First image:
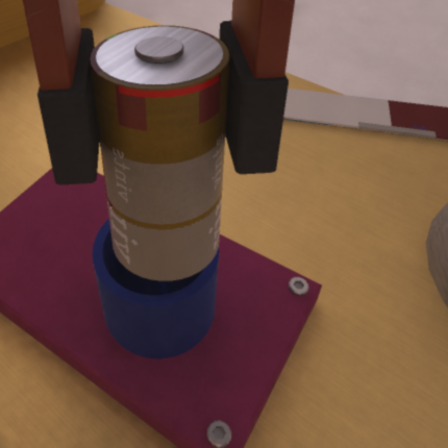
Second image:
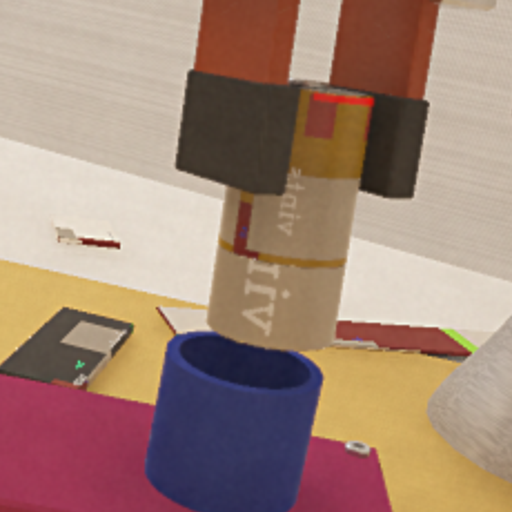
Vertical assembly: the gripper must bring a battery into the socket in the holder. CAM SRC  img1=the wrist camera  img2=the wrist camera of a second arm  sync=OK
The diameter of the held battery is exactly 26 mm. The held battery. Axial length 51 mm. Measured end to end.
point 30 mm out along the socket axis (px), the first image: [150, 164]
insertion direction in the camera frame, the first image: [0.04, 0.76, 0.65]
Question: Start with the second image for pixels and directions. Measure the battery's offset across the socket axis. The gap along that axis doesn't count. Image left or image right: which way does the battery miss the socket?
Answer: Image right
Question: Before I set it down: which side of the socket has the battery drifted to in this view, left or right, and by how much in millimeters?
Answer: Right, 4 millimeters
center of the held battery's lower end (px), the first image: [165, 238]
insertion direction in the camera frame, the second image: [-0.17, 0.96, 0.23]
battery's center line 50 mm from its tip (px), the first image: [159, 52]
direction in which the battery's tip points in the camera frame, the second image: [-0.13, 0.98, 0.15]
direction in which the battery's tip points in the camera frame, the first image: [0.03, 0.81, 0.59]
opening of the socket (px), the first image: [155, 247]
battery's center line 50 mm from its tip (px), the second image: [306, 86]
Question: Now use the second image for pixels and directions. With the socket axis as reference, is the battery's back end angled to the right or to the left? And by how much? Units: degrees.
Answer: left, 3°
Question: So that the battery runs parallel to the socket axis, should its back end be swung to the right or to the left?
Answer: right
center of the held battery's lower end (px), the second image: [269, 332]
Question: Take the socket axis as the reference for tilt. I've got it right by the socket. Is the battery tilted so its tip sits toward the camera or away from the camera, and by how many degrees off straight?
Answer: Tip toward the camera, 4°
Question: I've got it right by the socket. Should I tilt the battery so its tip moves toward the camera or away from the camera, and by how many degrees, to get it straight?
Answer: Tip away from the camera, 4°
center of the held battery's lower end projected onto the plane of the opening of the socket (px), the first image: [166, 255]
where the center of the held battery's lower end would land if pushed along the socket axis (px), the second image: [262, 364]
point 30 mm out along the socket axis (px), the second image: [273, 220]
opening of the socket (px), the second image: [244, 360]
